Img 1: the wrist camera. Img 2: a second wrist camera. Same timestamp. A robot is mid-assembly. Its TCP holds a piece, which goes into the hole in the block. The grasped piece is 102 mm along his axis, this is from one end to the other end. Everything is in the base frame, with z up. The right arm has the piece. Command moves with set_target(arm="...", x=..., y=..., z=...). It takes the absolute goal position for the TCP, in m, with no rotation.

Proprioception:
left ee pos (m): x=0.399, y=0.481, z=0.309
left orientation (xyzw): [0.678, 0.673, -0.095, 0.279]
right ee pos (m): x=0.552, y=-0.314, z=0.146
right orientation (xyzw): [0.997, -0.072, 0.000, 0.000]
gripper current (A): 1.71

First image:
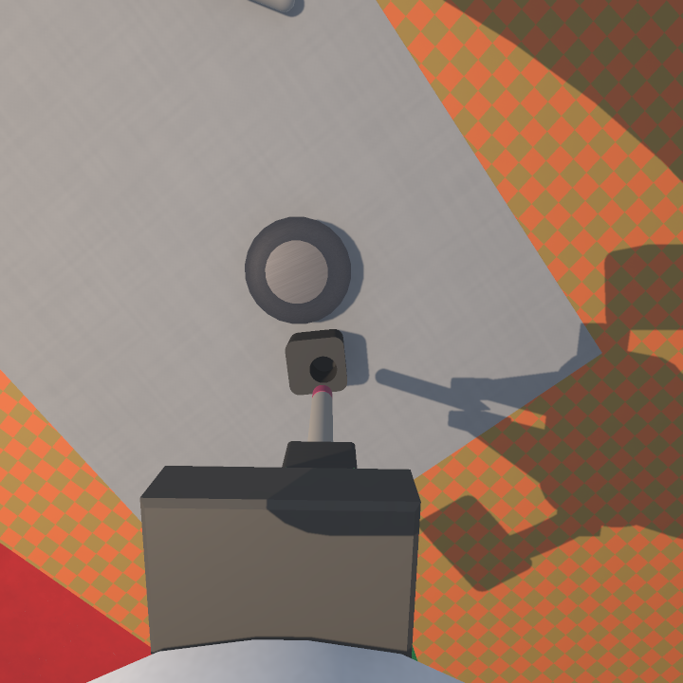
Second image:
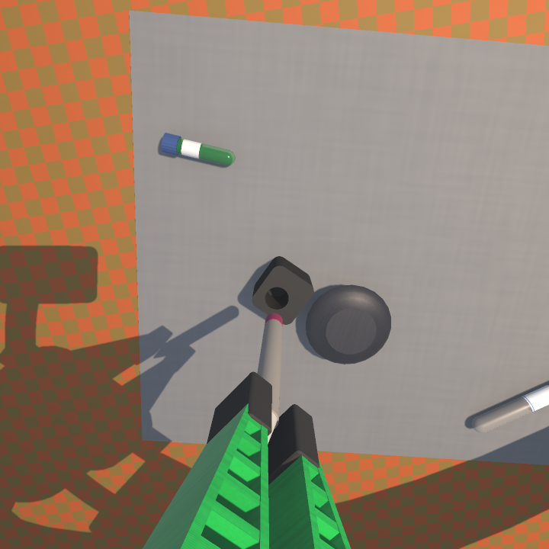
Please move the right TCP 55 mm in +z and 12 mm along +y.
set_target(arm="right", x=0.552, y=-0.302, z=0.201)
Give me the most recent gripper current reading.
1.71 A
